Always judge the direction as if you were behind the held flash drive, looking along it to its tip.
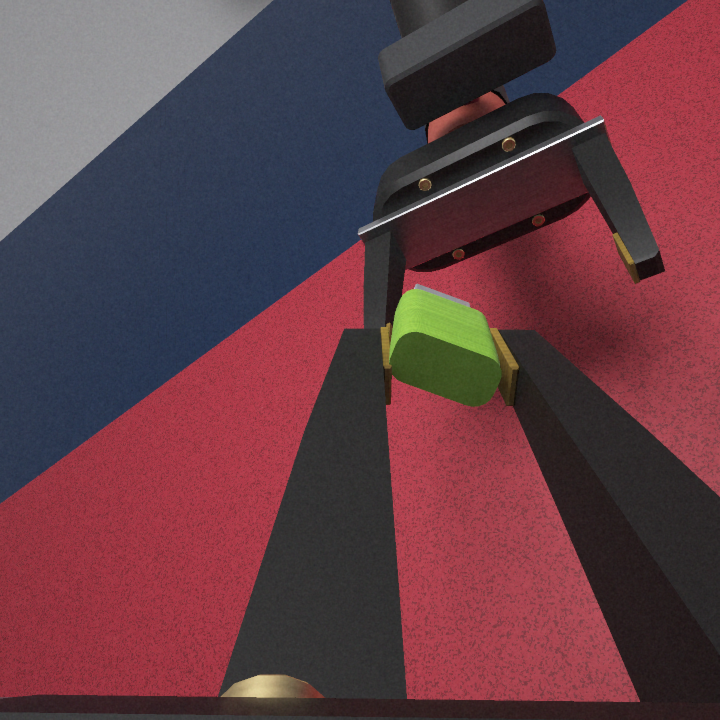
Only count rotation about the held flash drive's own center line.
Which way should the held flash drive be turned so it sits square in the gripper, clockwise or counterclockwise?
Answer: counterclockwise

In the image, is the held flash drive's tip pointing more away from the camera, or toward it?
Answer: away
